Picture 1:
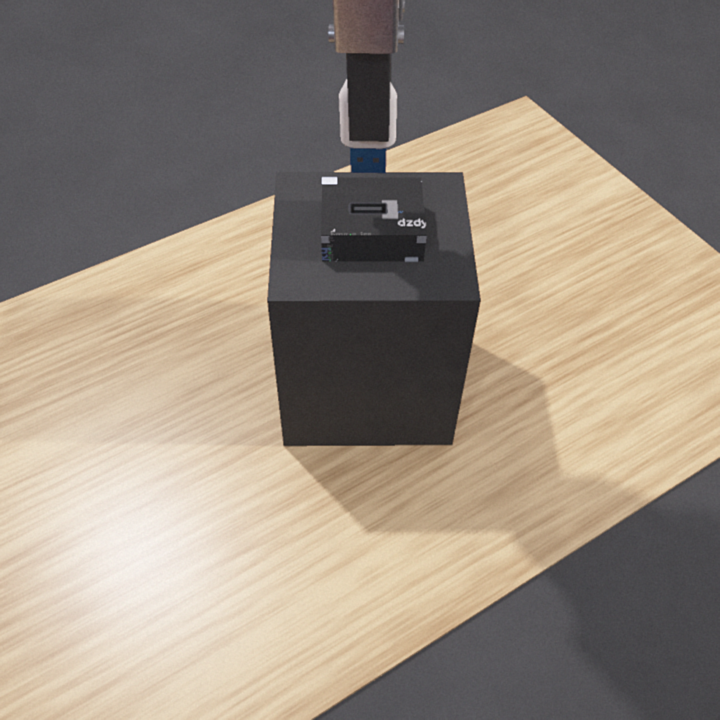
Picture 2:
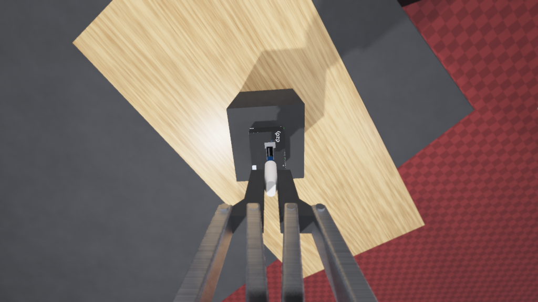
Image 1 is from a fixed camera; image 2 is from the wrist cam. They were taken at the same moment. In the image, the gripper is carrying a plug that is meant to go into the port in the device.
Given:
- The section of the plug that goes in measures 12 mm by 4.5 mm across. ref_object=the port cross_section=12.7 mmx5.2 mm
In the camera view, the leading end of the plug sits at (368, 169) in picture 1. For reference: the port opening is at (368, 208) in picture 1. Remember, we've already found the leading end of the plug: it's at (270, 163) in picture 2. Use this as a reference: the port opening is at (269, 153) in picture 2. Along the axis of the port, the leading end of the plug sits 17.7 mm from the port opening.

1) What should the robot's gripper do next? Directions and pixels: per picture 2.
Twist the plug 3.6° anticlockwise, as seen from its rear end. Then slide it straight in.
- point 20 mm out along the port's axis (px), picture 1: (369, 163)
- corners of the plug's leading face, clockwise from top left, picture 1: (351, 164), (386, 165), (385, 173), (350, 173)
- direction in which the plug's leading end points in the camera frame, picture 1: [0.01, 0.61, 0.79]
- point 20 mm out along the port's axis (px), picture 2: (270, 164)
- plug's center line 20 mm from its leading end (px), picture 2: (270, 176)
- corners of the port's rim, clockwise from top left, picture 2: (266, 146), (272, 146), (273, 159), (267, 160)
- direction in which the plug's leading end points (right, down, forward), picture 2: [0.00, -0.44, 0.90]
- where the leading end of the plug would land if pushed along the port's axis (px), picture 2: (269, 153)
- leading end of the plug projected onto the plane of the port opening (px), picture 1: (367, 208)
